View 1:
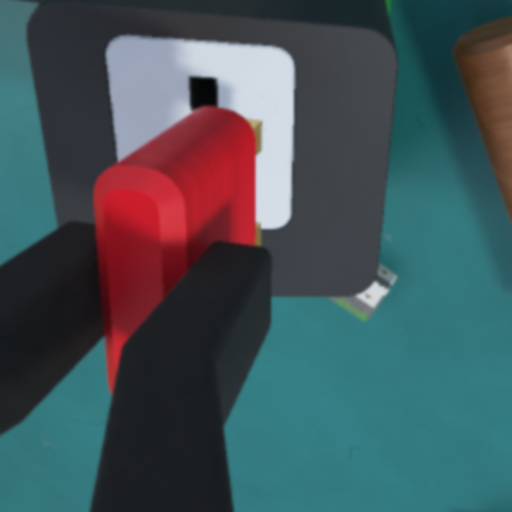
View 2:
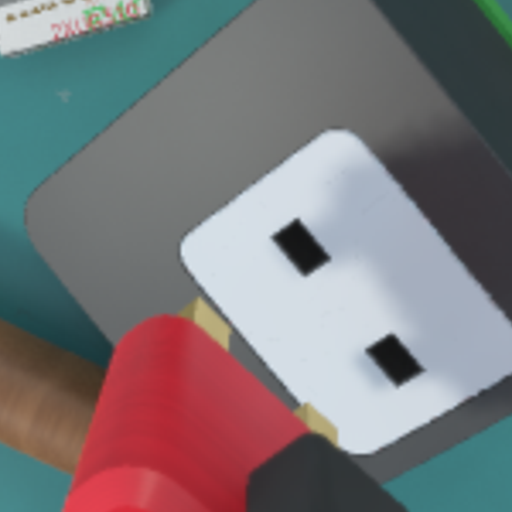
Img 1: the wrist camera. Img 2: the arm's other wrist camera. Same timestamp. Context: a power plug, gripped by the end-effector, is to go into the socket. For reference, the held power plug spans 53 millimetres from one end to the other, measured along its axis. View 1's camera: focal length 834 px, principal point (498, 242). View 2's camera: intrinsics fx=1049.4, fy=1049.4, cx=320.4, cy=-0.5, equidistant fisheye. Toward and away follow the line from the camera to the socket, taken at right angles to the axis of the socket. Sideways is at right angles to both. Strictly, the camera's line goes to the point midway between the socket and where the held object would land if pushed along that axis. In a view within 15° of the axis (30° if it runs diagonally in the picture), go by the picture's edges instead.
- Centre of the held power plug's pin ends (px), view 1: (252, 185)
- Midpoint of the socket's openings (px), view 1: (205, 141)
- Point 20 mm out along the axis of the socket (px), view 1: (196, 191)
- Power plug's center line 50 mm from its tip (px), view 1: (146, 298)
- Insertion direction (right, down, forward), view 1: [-0.18, -0.58, 0.79]
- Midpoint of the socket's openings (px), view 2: (348, 305)
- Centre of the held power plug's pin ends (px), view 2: (259, 371)
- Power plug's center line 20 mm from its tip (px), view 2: (255, 449)
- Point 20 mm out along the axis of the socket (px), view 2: (307, 372)
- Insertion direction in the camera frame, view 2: [0.28, -0.18, 0.94]
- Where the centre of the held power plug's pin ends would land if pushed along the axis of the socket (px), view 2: (289, 327)
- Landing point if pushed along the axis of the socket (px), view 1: (255, 151)
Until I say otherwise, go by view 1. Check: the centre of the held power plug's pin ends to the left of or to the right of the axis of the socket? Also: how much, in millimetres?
Right, 10.4 mm
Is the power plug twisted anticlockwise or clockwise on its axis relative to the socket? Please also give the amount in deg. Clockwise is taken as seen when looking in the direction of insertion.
Anticlockwise, 1°
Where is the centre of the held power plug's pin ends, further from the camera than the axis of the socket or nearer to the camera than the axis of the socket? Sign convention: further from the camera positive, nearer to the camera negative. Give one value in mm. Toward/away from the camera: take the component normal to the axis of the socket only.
0.5
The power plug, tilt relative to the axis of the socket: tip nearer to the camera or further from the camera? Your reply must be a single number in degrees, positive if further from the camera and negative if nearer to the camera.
8
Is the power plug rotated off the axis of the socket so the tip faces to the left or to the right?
Right
